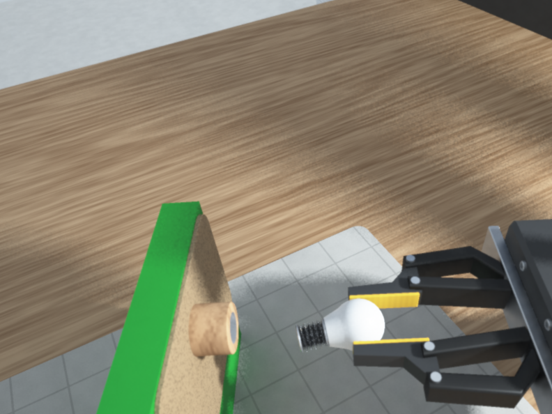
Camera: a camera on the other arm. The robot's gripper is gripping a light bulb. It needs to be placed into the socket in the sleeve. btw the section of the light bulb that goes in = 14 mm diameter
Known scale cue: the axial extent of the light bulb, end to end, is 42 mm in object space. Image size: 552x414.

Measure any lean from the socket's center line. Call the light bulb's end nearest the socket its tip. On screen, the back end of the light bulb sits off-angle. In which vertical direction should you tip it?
Down
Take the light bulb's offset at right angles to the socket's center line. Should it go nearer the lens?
Yes
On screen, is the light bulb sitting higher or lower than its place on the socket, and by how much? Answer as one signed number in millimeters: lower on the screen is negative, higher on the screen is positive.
-6.8 mm
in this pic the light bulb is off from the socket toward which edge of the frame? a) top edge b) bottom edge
b
